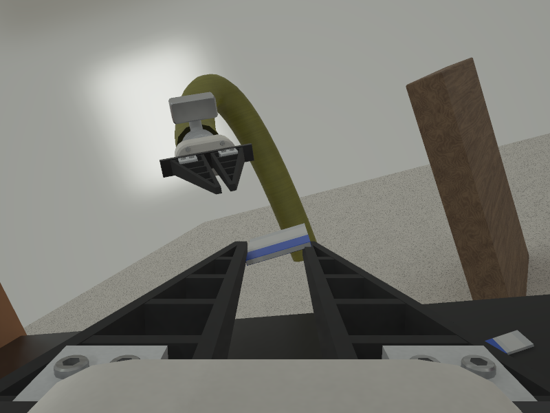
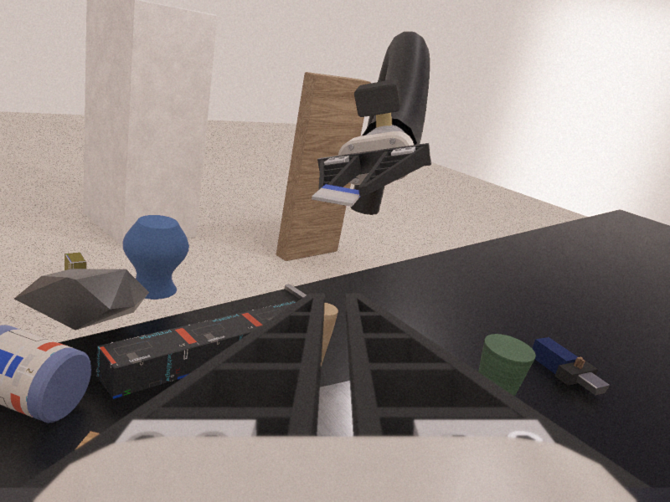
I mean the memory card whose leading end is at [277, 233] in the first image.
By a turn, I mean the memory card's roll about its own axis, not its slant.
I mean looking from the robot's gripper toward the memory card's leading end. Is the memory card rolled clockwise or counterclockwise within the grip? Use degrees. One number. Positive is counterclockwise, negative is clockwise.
+17

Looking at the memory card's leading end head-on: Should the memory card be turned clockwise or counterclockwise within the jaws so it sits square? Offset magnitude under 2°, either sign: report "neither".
counterclockwise
